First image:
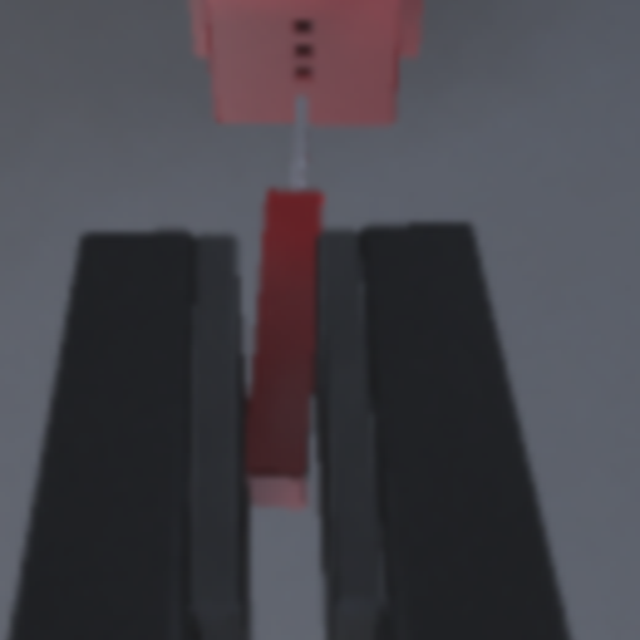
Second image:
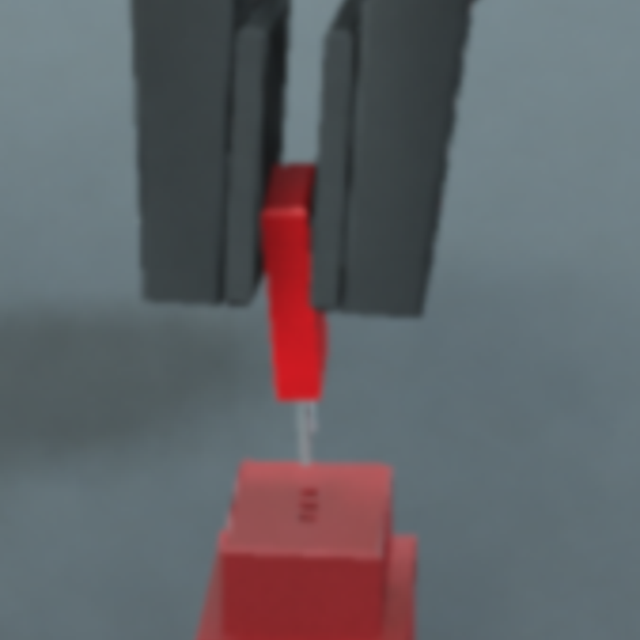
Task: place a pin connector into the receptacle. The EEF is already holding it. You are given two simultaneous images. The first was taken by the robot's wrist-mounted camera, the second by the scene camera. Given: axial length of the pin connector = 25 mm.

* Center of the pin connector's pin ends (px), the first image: x=302, y=116
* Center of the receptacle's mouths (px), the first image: x=303, y=51
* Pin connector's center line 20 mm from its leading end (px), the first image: x=281, y=415
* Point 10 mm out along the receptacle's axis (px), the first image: x=301, y=176
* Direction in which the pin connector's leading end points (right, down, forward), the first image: [0.06, -0.91, 0.41]
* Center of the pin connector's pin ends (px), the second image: x=308, y=446
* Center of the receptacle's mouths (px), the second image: x=308, y=504
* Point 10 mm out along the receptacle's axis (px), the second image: x=308, y=396
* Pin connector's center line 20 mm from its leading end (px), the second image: x=292, y=237
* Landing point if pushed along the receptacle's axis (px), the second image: x=308, y=504
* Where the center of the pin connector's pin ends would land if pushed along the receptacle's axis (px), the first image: x=303, y=51
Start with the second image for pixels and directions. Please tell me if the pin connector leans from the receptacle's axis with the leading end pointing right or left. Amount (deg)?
Right, 4°
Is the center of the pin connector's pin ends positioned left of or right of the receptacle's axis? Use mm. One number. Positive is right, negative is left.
0.0
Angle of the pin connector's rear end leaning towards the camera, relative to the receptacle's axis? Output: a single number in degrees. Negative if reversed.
8
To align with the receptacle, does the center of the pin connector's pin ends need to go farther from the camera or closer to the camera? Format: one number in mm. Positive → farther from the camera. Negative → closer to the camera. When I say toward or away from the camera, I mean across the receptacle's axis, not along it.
0.0
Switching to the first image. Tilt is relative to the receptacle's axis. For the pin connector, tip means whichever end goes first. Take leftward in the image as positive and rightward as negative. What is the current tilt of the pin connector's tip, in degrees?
-3°
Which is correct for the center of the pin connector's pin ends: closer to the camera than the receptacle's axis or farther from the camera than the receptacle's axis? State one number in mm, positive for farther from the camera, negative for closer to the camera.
0.0
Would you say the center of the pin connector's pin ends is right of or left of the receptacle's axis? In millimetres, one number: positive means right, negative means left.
0.0
